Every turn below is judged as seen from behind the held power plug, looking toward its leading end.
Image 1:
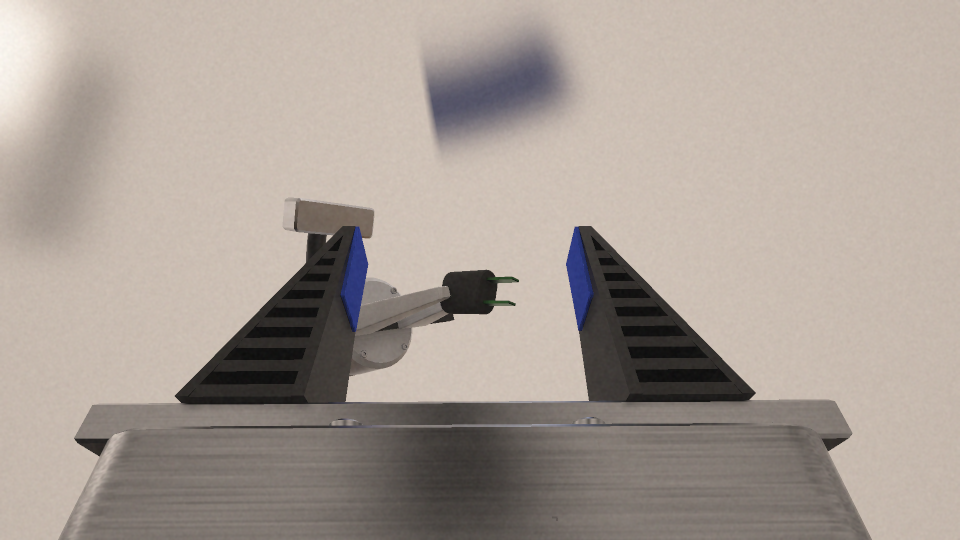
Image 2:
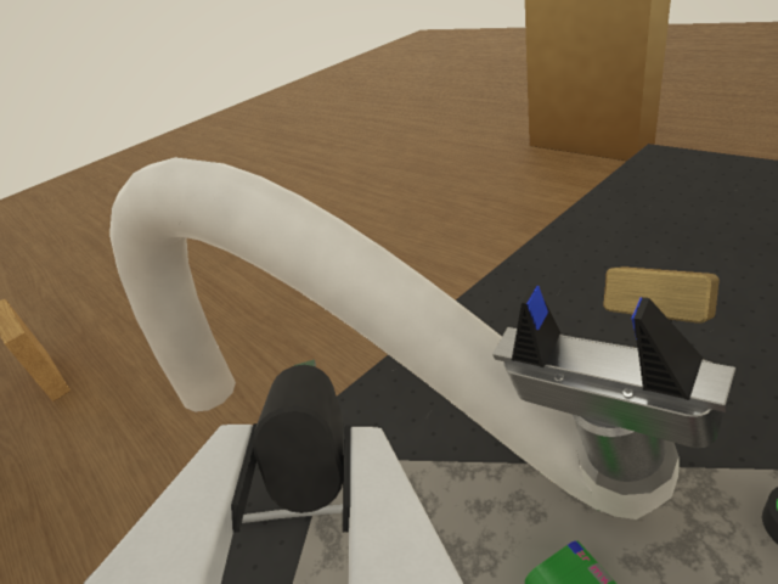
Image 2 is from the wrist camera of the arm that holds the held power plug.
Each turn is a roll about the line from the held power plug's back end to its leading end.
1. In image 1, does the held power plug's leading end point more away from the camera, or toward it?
toward
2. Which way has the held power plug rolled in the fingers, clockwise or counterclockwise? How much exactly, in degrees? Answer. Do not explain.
17.7° counterclockwise
